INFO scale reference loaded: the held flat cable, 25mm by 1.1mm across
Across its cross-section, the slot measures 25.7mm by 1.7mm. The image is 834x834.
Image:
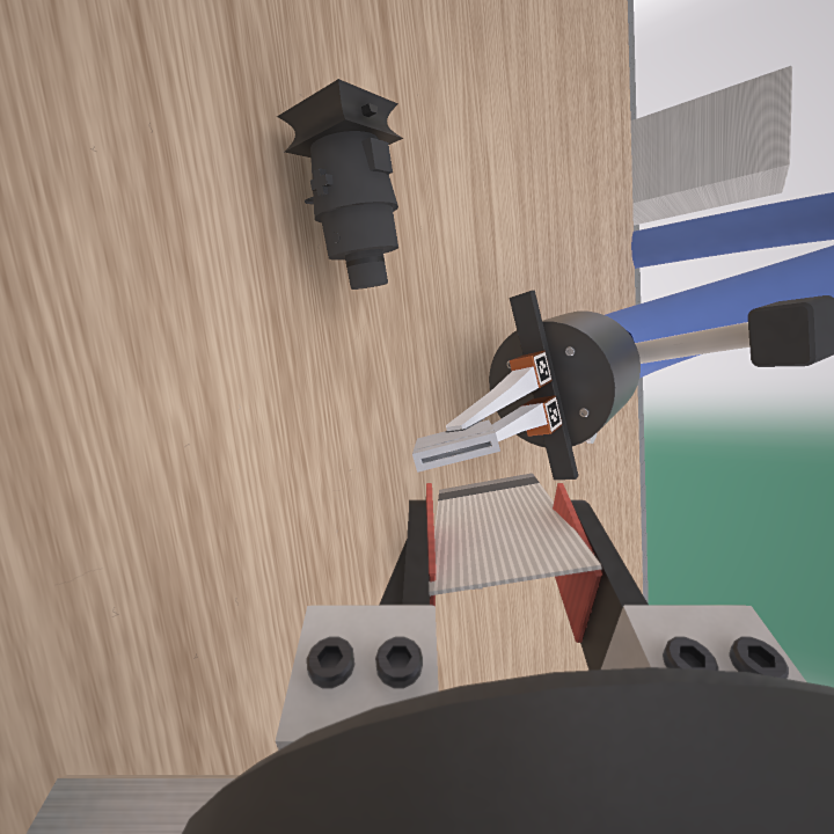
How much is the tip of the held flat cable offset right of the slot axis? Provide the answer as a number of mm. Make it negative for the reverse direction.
7

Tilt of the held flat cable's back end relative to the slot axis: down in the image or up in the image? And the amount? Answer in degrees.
up, 3 degrees

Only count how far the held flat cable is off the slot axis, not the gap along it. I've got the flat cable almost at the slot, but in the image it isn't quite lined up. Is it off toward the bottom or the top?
top

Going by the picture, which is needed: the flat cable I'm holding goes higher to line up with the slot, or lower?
lower

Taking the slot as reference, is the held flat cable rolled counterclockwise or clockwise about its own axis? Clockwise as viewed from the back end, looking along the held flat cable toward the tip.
clockwise

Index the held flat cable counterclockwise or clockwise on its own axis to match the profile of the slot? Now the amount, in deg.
counterclockwise, 4 degrees

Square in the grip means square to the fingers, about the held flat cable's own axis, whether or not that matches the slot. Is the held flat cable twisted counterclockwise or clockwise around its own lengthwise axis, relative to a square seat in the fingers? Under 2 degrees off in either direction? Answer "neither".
counterclockwise

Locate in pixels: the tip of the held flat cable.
[485, 483]

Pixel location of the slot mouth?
[456, 452]

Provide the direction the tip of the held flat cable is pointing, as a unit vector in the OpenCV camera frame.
[0.08, -0.10, 0.99]

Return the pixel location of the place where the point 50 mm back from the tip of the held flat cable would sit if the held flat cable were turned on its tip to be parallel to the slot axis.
[511, 578]

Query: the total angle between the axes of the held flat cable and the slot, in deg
3 degrees
